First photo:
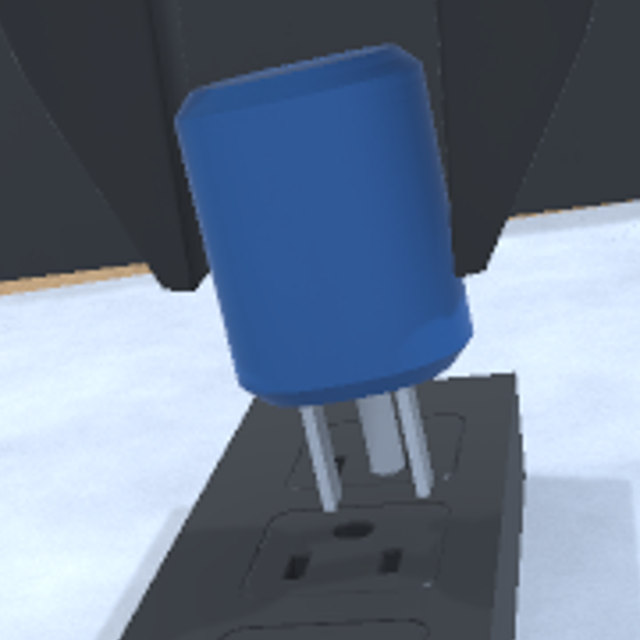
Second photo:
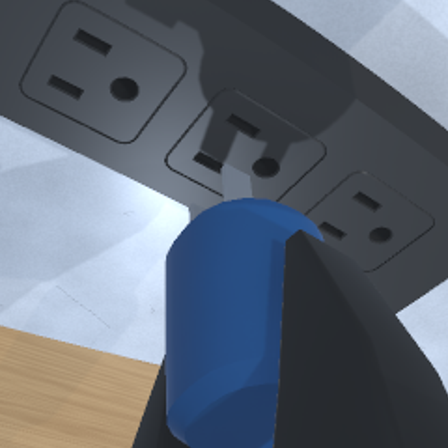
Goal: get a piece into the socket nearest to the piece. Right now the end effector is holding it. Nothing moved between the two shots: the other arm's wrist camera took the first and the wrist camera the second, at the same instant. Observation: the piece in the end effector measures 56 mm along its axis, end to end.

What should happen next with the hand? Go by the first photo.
Tilt the piece's rear end 5° right and 4° toward the camera, pivoting on its tip. Shift the piece 6 mm left and 1 mm toward the camera. Then guide it straight in.
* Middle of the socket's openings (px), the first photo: [348, 547]
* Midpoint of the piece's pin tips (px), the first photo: [384, 484]
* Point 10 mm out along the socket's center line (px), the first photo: [338, 480]
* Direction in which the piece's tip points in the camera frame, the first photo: [0.21, 0.93, 0.31]
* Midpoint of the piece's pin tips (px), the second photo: [237, 199]
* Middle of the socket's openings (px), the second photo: [244, 155]
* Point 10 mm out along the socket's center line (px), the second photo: [243, 185]
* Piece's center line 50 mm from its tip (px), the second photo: [260, 394]
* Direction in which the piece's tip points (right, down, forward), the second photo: [-0.14, -0.78, 0.61]
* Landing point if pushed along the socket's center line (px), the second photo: [238, 176]
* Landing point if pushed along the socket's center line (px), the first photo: [391, 537]
